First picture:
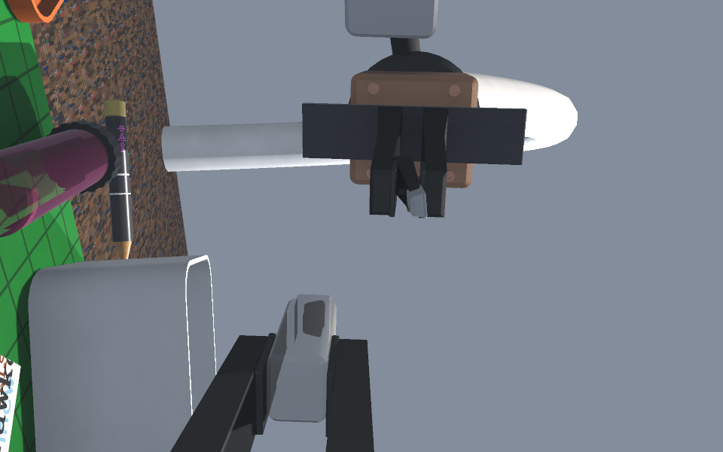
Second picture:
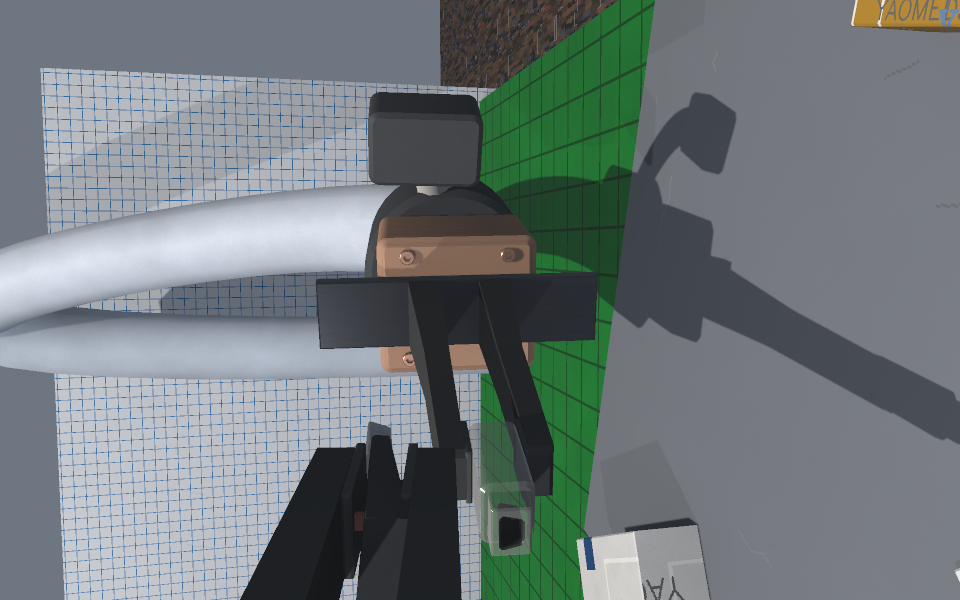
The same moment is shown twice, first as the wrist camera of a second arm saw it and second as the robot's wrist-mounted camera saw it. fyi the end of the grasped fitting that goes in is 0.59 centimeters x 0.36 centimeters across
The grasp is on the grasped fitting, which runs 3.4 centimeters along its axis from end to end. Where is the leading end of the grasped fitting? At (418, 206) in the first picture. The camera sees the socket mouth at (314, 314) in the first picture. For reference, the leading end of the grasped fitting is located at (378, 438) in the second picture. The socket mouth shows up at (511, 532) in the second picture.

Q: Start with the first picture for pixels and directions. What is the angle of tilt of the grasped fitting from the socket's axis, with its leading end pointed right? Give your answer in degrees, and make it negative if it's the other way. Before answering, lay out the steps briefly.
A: Leading end at (418, 206)
30 mm back along its center line: (405, 178)
If it were straight, that would be at (410, 182)
The difference has a component of 4.7 px left
At about 3.67 px/mm, that's 4.7 / 3.67 = 1.3 mm
Its tail end leans asin(1.3 / 30) = 2° that way, so its leading end points right
Final answer: 2

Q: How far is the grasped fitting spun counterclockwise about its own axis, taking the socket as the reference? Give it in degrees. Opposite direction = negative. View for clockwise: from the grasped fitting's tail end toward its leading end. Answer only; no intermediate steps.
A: -8

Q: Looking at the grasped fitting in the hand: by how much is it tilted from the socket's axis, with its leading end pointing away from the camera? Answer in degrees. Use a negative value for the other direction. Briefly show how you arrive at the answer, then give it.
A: Leading end at (418, 206)
30 mm back along its center line: (405, 178)
If it were straight, that would be at (410, 182)
The difference has a component of 4.1 px closer to the camera
At about 3.63 px/mm, that's 4.1 / 3.63 = 1.1 mm
Its tail end leans asin(1.1 / 30) = 2° that way, so its leading end points farther from the camera
Final answer: 2

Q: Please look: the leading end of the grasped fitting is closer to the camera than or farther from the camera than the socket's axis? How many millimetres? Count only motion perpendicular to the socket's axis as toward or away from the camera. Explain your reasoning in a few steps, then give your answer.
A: The first picture: leading end at (418, 206), socket at (314, 314)
The second picture: leading end at (378, 438), socket at (511, 532)
Let g be the gap along the axis, d the offset away from the first picture's camera, and s the offset to the right in the first picture
s ≈ 22.9 mm
In the first picture it looks 28.5 mm out along the axis: 0.4 g - 0.9 d + 0.2 s = 28.5
In the second picture it looks -18.5 mm out along the axis: 0.55 g + 0.81 d - 0.19 s = -18.5
Solving: g = 8.1 mm, d = -23.0 mm
Final answer: Closer, 23.0 mm

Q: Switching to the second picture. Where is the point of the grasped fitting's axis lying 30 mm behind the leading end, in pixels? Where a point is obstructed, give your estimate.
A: (382, 542)

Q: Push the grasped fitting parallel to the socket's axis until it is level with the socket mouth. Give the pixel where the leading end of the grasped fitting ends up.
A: (379, 416)

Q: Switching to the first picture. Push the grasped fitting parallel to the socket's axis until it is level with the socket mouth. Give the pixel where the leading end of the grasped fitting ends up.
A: (421, 214)
